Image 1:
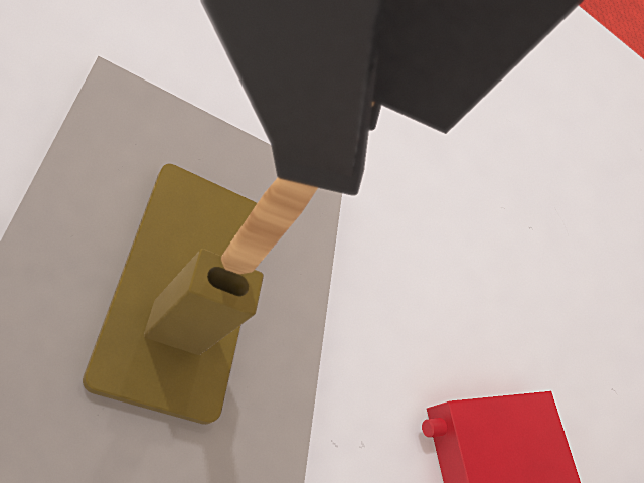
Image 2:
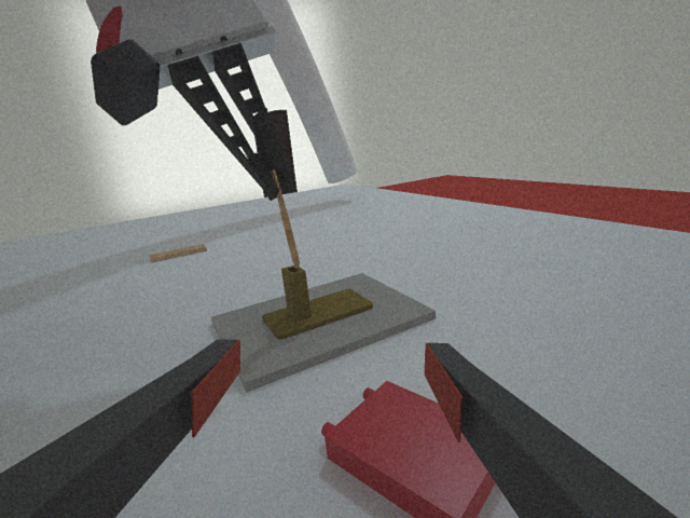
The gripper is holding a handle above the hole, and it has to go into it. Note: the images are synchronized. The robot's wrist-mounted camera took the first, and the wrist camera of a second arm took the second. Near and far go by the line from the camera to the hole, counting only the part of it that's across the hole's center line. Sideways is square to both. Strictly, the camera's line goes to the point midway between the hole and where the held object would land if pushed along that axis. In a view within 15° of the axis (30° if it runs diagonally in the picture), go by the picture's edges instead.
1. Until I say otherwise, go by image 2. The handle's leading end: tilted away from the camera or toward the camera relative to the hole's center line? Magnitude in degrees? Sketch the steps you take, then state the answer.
If it were straight, the handle would be seen about 71° from end-on
It's seen about 77° from end-on
Its tail end leans 77 - 71 = 6° away from the camera, so its leading end points toward the camera
Answer: 6° toward

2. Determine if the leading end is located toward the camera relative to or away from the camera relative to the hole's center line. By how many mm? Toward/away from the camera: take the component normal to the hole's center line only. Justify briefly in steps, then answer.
Image 2: leading end at [297, 267], hole at [293, 269]
Image 1: leading end at [234, 268], hole at [228, 281]
Let g be the gap along the axis, d the offset away from image 2's camera, and s the offset to the right in image 2
s ≈ 3.6 mm
In image 2 it looks 1.3 mm out along the axis: 0.94 g + 0.33 d = 1.3
In image 1 it looks -1.6 mm across the axis (down is positive): -0.98 d - 0.18 s = -1.6
Solving: g = 1.0 mm, d = 1.0 mm
Answer: 1.0 mm away

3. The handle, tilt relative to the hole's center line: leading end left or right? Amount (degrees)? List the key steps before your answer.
Leading end at [297, 267]
50 mm back along its center line: [281, 202]
If it were straight, that would be at [288, 202]
The difference has a component of 7.2 px left
At about 1.39 px/mm, that's 7.2 / 1.39 = 5.2 mm
Its tail end leans asin(5.2 / 50) = 6° that way, so its leading end points right
Answer: 6° right
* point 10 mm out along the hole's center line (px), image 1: [244, 266]
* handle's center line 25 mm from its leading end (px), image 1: [264, 227]
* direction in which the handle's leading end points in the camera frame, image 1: [-0.42, 0.40, 0.81]
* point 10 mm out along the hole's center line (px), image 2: [291, 257]
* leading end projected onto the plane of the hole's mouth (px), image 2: [297, 268]
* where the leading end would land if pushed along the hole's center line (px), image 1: [232, 269]
